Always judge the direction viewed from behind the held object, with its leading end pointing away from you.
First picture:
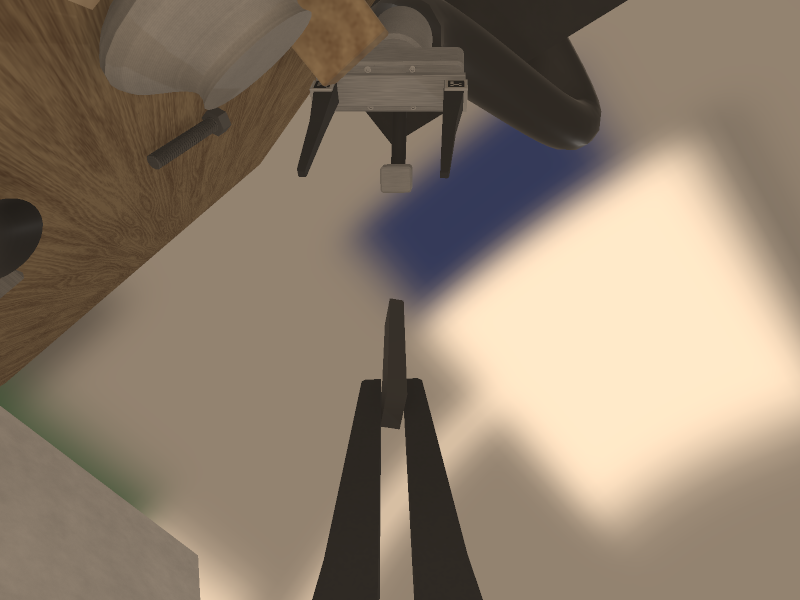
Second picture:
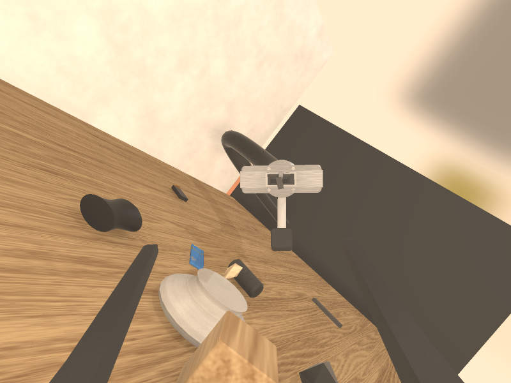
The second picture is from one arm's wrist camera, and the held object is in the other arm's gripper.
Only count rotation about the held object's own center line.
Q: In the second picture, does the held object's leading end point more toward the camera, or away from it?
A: toward
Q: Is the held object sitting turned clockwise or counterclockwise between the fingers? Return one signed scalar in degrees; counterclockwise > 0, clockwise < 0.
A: -11
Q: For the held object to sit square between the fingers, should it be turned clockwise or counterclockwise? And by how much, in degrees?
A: 11° counterclockwise
